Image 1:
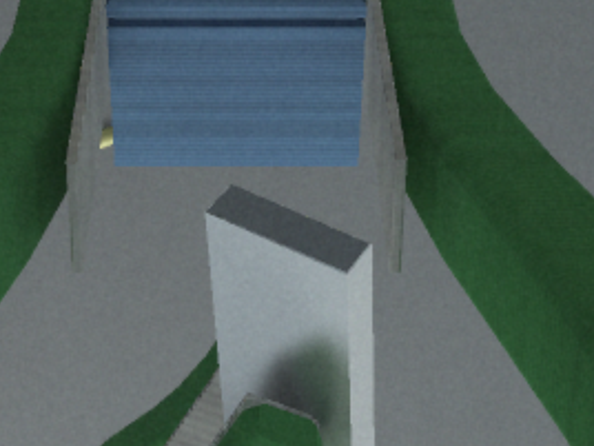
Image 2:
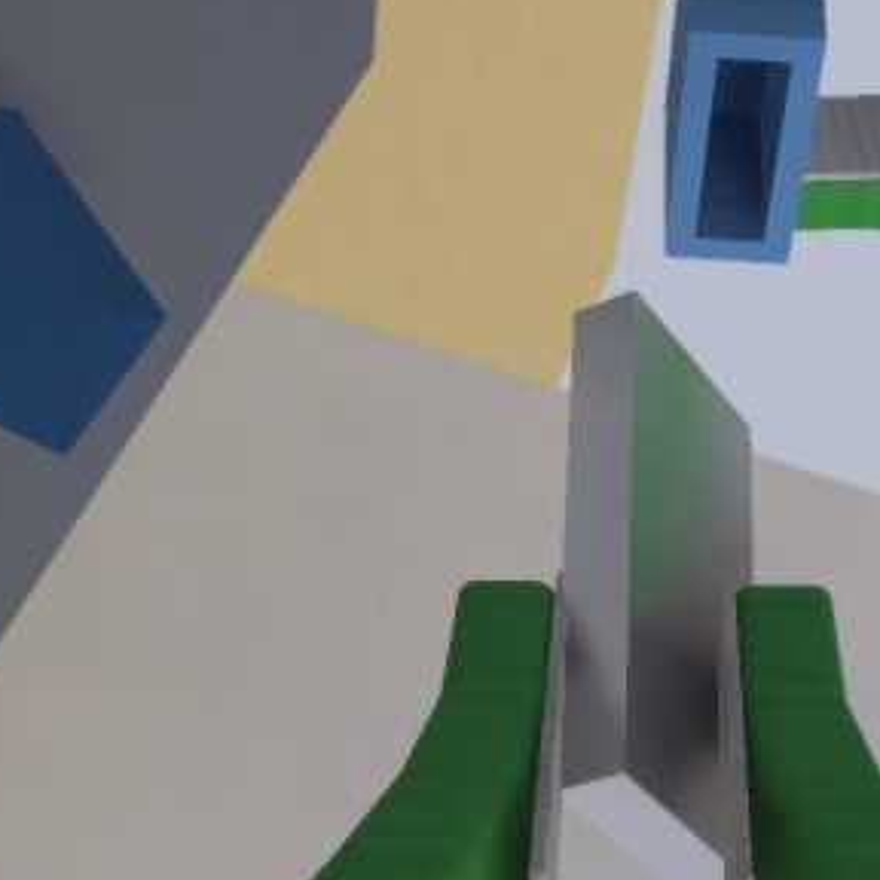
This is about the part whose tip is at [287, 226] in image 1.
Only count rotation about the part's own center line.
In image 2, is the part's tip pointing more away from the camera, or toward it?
Away

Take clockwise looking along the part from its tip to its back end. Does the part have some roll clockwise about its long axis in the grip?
Yes
